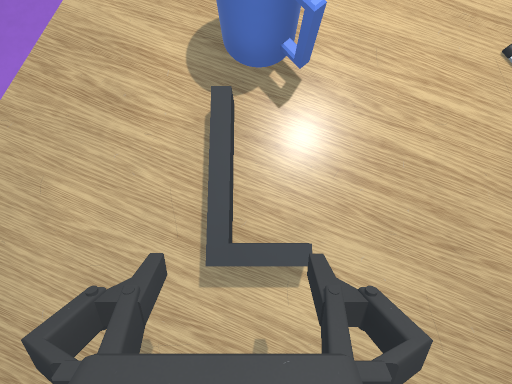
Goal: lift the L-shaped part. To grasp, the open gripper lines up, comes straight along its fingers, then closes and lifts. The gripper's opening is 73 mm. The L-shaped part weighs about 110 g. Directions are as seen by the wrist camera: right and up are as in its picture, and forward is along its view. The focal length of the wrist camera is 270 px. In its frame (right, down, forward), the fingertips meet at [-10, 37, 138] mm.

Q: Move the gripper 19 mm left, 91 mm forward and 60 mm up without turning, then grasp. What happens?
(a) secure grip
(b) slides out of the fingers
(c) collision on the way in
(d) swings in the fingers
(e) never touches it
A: a

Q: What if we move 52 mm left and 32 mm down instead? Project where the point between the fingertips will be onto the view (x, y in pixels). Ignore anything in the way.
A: [136, 326]

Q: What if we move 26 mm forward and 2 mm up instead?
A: [239, 249]
